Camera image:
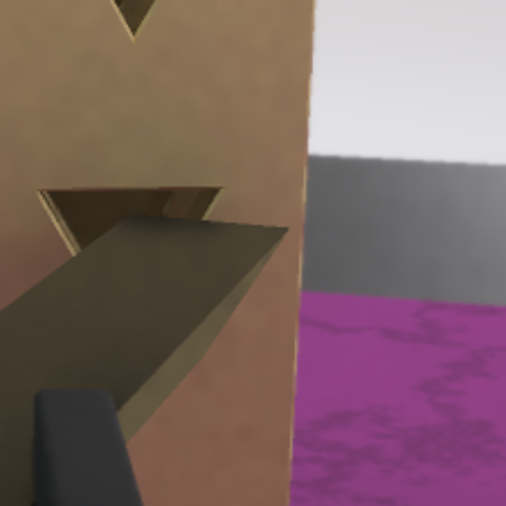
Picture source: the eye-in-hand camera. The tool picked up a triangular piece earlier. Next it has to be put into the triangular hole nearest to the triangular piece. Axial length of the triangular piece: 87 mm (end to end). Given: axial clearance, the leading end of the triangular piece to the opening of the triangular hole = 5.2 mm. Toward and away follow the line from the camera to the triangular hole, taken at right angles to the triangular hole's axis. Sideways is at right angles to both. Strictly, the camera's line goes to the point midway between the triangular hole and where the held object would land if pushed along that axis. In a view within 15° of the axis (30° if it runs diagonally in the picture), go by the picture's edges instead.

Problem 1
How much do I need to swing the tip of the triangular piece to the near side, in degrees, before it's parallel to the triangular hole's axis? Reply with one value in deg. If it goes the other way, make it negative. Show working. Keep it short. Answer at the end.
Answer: Tip at (209, 264)
50 mm back along its center line: (51, 416)
If it were straight, that would be at (324, 439)
The difference has a component of 134.9 px to the near side
At about 12.62 px/mm, that's 134.9 / 12.62 = 10.7 mm
Its back end leans asin(10.7 / 50) = 12° that way, so its tip points to the far side
So: +12
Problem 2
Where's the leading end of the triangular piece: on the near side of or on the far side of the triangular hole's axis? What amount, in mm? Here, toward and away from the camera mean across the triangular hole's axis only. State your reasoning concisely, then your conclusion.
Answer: Tip at (209, 264), triangular hole at (129, 242)
Gap along the axis ≈ 5.2 mm
Pushed straight in, it lands at (200, 251)
Its miss has a component of 44.3 px to the far side
Scale that way ≈ 9.45 px/mm
Offset = 44.3 / 9.45 = 4.7 mm
So: 4.7 mm to the far side
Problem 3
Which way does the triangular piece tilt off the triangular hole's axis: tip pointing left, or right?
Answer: Right
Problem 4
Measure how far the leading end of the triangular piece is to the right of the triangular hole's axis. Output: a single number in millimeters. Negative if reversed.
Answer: +5.7
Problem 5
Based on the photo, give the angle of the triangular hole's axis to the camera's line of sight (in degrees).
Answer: 16
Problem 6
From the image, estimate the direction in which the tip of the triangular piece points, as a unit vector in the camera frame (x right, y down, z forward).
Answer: [0.35, -0.27, 0.90]
